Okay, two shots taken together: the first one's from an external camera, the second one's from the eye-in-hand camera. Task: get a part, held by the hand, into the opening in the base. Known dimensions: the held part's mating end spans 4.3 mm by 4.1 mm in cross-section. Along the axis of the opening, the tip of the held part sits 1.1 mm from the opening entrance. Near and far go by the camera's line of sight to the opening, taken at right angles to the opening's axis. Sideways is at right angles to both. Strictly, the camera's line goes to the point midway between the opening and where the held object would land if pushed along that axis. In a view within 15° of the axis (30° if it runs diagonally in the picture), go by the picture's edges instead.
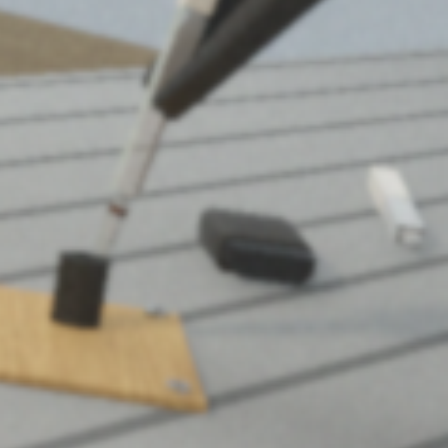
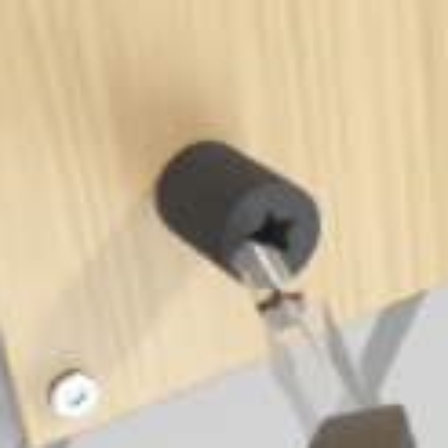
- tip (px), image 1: [101, 253]
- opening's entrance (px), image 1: [85, 256]
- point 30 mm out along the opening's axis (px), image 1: [108, 113]
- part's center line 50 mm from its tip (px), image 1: [187, 26]
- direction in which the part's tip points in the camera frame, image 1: [-0.36, 0.93, -0.07]
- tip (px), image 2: [249, 251]
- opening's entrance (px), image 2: [272, 236]
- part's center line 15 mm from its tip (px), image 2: [304, 349]
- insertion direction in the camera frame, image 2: [-0.58, -0.37, 0.72]
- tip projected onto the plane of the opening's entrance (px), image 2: [243, 247]
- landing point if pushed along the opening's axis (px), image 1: [100, 259]
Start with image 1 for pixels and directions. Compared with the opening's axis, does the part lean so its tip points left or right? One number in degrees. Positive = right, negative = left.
-12
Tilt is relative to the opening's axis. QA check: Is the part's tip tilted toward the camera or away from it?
The tip is tilted 11° toward the camera.
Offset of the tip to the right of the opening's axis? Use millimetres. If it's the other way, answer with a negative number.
3.2
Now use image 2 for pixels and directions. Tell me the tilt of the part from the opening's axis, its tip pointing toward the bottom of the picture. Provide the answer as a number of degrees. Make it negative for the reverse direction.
-16
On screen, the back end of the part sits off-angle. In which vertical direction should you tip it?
Up
